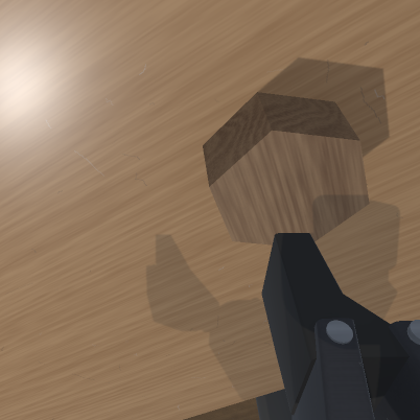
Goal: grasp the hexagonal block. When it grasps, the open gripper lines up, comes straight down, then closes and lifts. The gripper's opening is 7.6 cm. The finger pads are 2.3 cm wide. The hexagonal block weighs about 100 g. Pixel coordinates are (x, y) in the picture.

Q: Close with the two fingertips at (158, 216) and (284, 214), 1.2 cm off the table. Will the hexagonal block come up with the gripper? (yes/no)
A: no
